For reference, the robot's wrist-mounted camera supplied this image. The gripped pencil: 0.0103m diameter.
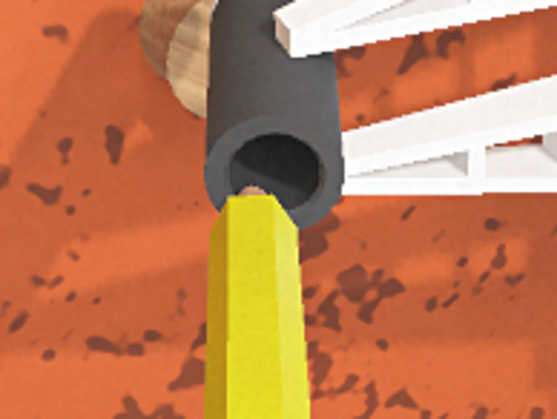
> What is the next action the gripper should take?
Swing the gripped pencil's back end 8.4 degrees farther from the camera, pivoting on its leading end. Move the gripped pencil 3 mm right and 1 mm closer to the camera. Then guide it straight in.
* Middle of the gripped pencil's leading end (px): (251, 187)
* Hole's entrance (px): (274, 176)
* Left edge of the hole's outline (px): (228, 177)
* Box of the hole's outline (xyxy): [228, 136, 320, 215]
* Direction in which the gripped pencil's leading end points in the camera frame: [0.02, -0.45, 0.89]
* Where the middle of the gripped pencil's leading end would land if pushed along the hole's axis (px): (251, 186)
